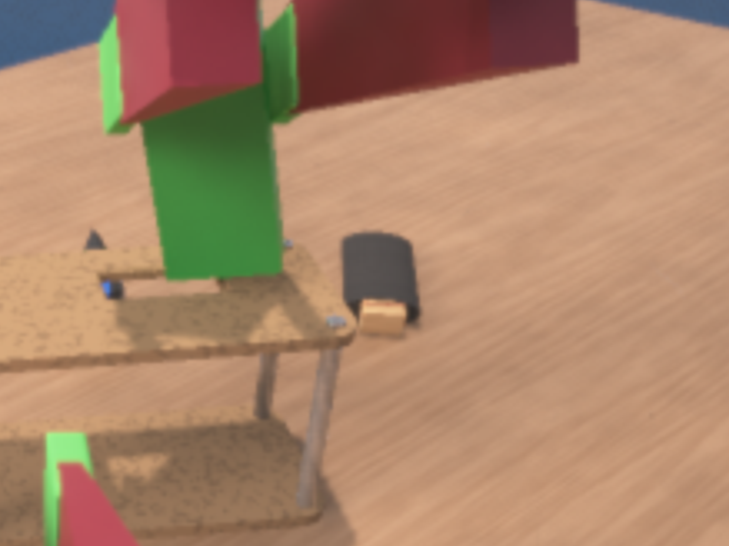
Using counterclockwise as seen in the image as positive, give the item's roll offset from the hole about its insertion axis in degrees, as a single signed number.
-20
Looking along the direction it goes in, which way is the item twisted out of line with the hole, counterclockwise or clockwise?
It's twisted 20° clockwise out of line.
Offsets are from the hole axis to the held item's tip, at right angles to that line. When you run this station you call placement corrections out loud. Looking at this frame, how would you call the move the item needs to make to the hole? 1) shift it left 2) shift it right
1
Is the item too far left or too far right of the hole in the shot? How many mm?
Right, 15 mm
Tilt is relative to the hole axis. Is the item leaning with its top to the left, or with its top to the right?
Top to the left
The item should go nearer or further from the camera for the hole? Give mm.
Nearer, 4 mm.
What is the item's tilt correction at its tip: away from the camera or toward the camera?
The tip needs 3° toward the camera.
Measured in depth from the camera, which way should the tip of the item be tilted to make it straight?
Toward the camera
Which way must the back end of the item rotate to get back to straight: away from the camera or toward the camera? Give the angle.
Away from the camera, 3°
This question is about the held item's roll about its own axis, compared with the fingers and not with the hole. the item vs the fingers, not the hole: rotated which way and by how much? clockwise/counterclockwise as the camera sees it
clockwise, 20°
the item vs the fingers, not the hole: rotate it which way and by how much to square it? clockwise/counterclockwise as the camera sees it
counterclockwise, 20°
